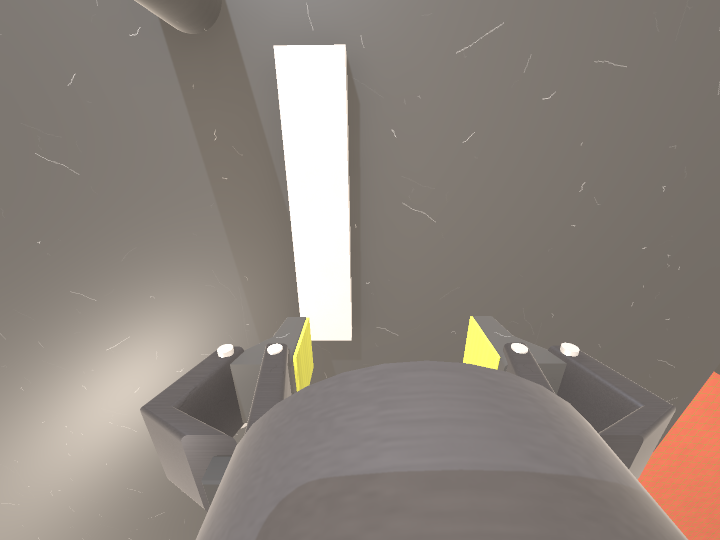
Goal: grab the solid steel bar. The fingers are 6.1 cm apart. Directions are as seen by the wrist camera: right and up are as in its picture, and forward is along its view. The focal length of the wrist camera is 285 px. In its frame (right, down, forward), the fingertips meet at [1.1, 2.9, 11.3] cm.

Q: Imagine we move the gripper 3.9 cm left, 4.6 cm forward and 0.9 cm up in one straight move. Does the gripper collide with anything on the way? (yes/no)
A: no

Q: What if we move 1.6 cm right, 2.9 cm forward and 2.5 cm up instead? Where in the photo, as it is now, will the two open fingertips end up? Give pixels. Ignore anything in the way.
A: [353, 278] and [476, 277]

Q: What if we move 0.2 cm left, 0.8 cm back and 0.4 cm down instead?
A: [302, 359] and [467, 358]

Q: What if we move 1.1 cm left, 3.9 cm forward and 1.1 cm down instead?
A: [303, 345] and [418, 344]

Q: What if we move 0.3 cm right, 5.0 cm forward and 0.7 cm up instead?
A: [331, 307] and [438, 307]

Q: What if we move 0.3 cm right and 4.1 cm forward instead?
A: [329, 323] and [442, 323]

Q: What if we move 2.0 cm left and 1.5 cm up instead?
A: [260, 306] and [414, 305]

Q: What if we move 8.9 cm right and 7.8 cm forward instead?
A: [464, 313] and [555, 312]
